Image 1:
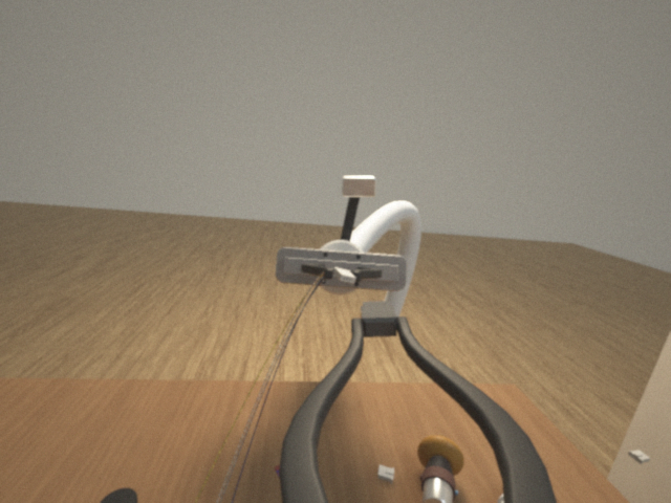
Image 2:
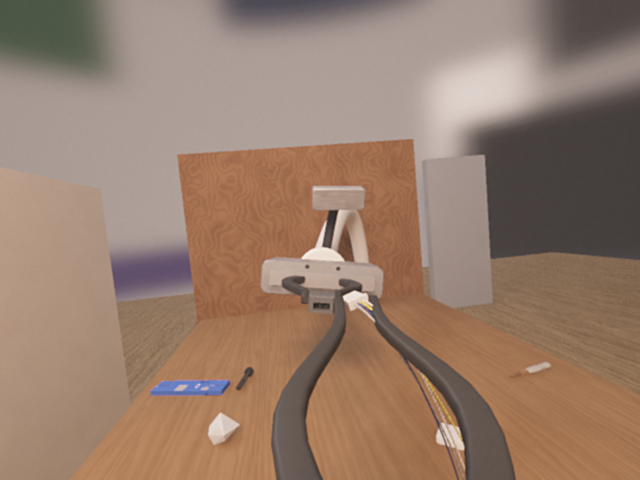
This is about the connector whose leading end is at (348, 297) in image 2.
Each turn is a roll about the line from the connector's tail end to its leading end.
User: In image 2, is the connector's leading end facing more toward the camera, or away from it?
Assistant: Away
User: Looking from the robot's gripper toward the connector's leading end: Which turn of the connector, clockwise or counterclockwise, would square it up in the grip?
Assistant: Clockwise
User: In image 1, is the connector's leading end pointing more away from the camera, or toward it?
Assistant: Toward
